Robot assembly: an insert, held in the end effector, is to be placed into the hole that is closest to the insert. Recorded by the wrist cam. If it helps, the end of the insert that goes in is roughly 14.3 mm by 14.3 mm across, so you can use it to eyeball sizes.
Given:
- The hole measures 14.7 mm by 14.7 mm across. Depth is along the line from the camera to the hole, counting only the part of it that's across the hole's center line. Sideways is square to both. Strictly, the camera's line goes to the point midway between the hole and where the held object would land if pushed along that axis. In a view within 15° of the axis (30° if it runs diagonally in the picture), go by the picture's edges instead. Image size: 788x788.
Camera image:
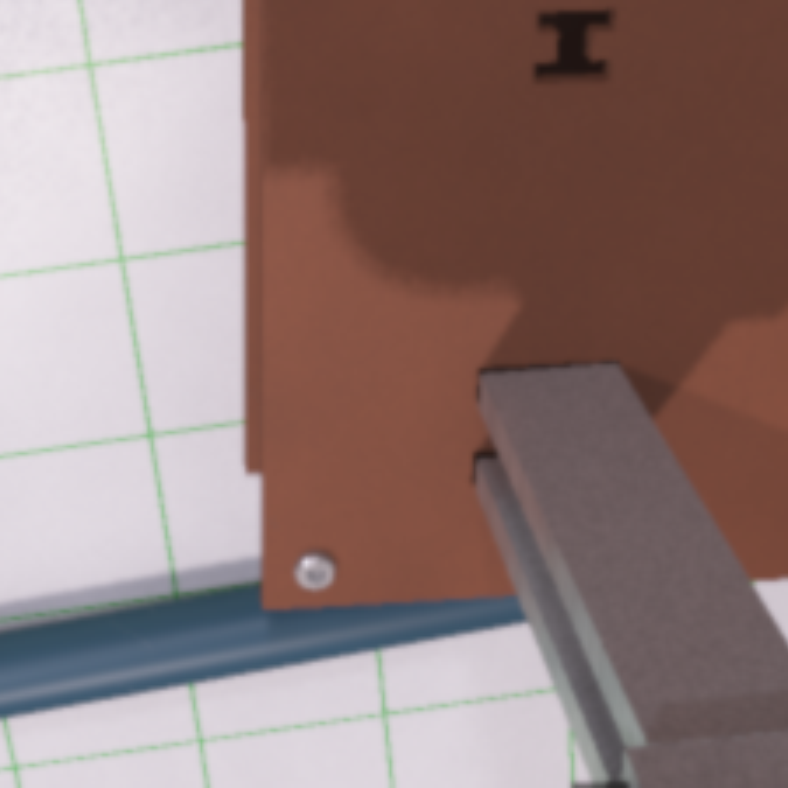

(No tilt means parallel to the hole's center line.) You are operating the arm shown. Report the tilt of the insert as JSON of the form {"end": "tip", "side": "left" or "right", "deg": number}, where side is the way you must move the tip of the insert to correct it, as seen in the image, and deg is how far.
{"end": "tip", "side": "right", "deg": 2}
